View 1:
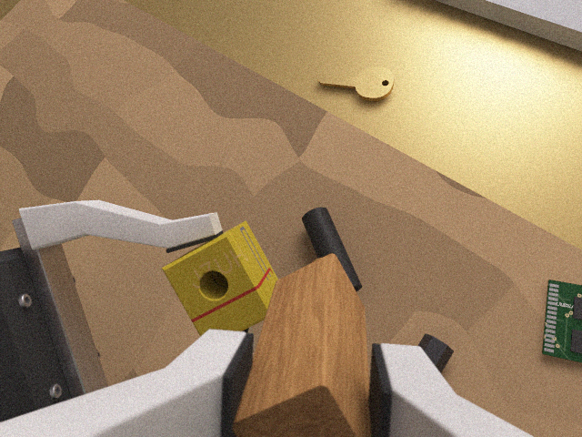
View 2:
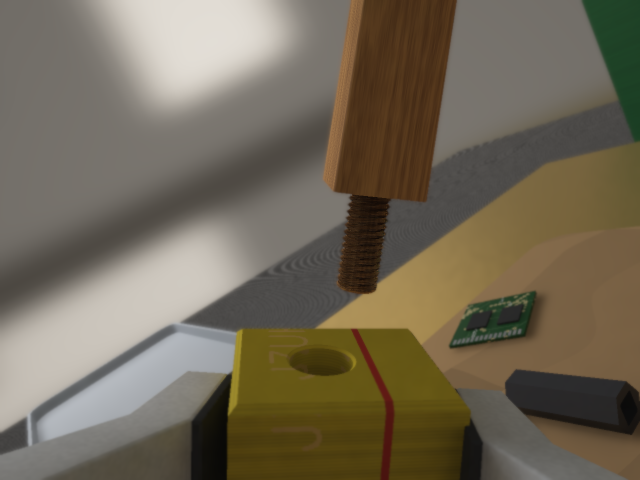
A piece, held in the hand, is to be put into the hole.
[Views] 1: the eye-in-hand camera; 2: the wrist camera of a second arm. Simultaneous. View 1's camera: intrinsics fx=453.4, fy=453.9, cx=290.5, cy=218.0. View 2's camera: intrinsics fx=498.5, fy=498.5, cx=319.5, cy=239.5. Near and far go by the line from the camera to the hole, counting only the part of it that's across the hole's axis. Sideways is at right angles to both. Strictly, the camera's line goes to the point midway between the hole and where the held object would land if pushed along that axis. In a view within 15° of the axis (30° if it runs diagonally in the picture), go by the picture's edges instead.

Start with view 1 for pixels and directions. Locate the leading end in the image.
(322,270)

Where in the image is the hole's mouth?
(213,285)

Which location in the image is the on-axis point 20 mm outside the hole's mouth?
(196,302)

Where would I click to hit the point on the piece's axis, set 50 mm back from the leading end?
(315,338)

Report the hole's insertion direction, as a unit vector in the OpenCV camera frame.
[0.10, -0.12, 0.99]

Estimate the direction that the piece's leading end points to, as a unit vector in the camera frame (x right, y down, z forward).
[0.10, -0.21, 0.97]

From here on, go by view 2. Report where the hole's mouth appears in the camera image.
(321,359)

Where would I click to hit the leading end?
(356,287)

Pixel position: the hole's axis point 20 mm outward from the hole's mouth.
(327,239)

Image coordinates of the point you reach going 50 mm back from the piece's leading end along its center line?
(390,68)

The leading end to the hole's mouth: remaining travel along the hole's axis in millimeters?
0.5 mm

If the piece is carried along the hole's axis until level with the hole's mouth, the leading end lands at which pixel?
(356,289)

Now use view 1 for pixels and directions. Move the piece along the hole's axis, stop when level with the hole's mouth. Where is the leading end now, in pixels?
(322,270)

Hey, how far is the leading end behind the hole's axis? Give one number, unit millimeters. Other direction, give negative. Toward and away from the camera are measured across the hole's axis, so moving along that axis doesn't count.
-25.2

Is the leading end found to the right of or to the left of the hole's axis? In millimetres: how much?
right, 30.3 mm

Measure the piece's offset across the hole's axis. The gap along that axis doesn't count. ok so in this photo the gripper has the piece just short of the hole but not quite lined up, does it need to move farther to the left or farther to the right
farther to the left

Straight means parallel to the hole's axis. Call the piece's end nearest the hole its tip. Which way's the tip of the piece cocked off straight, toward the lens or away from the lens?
Toward

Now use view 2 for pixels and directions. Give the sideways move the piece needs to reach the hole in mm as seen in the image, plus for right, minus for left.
-5.9 mm

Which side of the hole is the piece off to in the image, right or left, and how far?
Right, 5.9 mm
